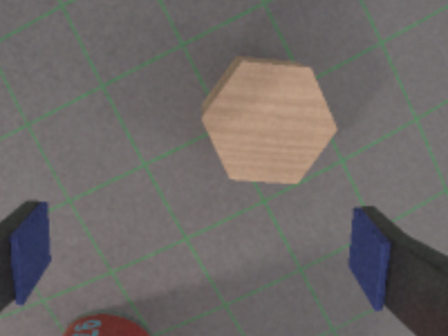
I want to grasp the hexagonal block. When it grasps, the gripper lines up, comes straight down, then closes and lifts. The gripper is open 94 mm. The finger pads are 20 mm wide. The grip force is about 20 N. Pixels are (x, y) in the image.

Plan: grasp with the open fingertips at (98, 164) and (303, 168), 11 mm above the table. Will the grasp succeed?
No.
